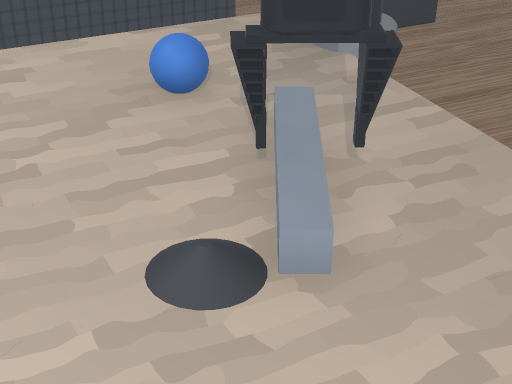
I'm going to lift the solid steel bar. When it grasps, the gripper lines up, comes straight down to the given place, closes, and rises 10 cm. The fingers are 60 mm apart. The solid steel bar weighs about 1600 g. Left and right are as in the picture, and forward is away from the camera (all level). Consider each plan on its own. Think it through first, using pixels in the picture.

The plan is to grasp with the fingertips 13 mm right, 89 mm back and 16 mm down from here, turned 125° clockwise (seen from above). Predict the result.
Open fingertips: (315, 260) and (362, 213)
Their height above the table: 18 mm
Way in: clear.
The fingers overlap it by 13 mm from their tips.
They meet a corner or a slope.
That's too steep for friction to hold.
Answer: It slips out as the fingers close.

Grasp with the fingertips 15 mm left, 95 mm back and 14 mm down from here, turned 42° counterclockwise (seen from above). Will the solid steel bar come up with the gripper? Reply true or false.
Open fingertips: (256, 259) and (327, 221)
Their height above the table: 19 mm
Way in: a finger hits the solid steel bar at (329, 198).
Answer: false

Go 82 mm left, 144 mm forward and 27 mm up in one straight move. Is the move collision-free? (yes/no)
Path of the gripper's tip: (309, 144) to (201, 35)
Height above the table: 34 mm to 61 mm
Nothing is in the way.
Answer: yes
